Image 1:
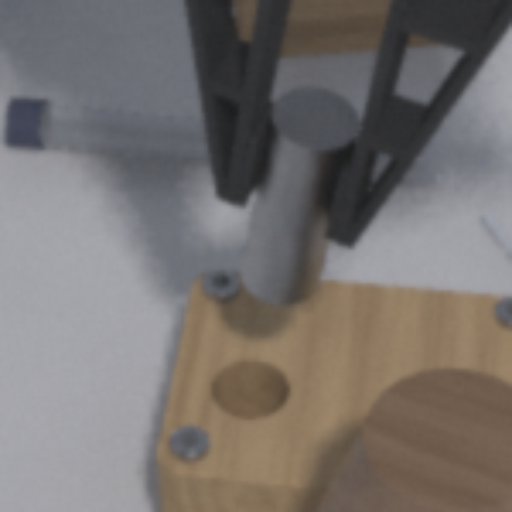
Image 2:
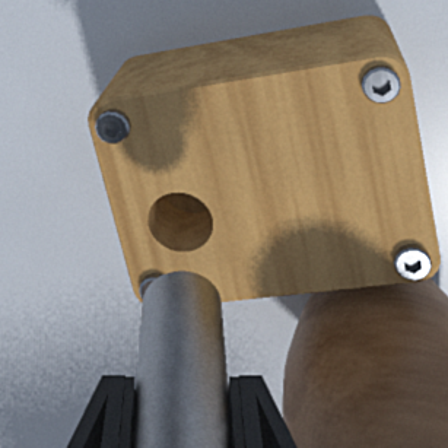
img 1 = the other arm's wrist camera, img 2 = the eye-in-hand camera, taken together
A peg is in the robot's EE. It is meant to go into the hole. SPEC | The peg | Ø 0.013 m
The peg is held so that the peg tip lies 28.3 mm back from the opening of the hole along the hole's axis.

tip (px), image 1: x=280, y=274
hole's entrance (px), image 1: x=250, y=389
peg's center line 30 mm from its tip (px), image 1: x=309, y=145
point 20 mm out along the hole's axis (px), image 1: x=249, y=309
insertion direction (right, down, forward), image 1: [0.05, 0.69, 0.72]
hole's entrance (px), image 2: x=180, y=222
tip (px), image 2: x=181, y=305
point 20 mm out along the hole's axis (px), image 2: x=162, y=281
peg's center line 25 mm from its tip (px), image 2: x=181, y=428
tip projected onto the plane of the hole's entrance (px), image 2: x=203, y=217
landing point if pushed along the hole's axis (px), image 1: x=279, y=389
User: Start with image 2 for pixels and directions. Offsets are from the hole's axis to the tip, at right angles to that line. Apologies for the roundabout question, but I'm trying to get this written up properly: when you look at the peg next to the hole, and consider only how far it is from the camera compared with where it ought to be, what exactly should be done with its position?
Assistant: Move it farther from the camera
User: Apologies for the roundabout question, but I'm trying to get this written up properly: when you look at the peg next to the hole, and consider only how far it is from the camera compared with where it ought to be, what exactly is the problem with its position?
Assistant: It's too close to the camera
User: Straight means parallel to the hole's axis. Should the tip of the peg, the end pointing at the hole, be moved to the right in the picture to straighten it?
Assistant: Yes
